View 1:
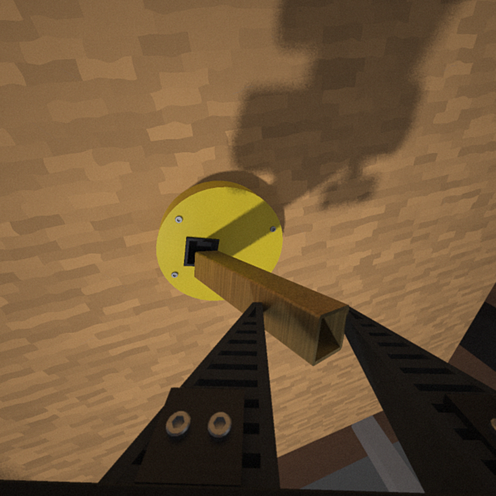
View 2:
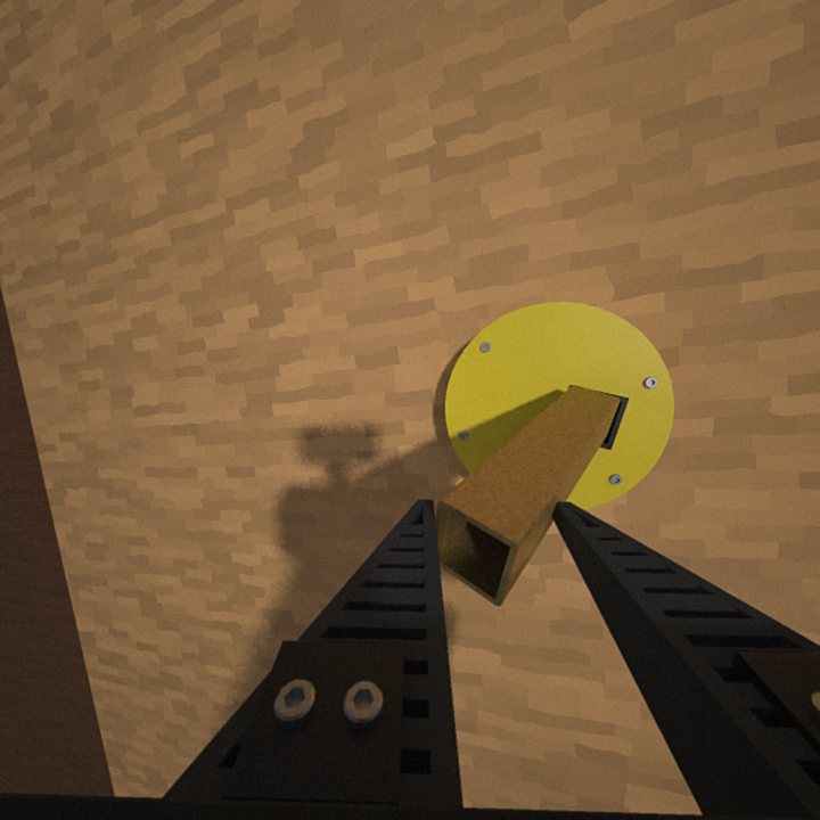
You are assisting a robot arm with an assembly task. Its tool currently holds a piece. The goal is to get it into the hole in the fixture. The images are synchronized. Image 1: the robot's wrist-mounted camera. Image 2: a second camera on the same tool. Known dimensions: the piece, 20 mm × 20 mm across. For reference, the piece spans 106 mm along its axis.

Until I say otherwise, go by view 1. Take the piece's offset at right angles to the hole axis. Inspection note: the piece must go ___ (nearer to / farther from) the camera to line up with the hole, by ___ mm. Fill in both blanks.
Nearer to, 4 mm

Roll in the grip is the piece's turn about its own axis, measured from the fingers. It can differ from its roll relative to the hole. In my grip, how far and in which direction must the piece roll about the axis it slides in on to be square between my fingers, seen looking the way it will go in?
6° counterclockwise

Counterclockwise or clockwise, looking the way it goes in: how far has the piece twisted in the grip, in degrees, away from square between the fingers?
clockwise, 6 degrees

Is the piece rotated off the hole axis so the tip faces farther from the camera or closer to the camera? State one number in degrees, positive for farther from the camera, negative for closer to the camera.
11

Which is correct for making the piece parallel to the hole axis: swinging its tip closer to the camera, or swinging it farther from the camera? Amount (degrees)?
closer, 11 degrees

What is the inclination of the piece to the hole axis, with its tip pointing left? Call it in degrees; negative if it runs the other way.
22

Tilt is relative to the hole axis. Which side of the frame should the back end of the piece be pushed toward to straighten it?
Left

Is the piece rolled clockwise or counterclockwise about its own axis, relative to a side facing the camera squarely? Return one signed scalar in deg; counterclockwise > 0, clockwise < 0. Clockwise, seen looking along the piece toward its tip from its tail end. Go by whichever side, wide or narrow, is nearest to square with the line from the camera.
31

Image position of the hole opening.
(201, 253)

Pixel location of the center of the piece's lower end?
(207, 263)

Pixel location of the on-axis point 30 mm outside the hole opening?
(205, 274)

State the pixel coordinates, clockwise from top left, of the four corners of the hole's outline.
(189, 240), (216, 242), (212, 264), (187, 263)

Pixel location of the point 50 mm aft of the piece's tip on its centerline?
(244, 285)

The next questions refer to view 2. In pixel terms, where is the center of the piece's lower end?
(588, 411)

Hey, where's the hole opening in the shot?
(591, 417)

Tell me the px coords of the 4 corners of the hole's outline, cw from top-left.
(574, 391), (622, 402), (607, 444), (561, 432)

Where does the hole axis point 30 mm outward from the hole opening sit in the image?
(604, 429)

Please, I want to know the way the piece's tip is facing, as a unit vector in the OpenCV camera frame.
[0.63, -0.30, 0.72]

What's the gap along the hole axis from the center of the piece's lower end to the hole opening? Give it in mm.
10 mm

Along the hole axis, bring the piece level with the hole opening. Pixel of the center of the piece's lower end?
(585, 408)

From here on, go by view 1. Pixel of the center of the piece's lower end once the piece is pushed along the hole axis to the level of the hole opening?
(205, 257)
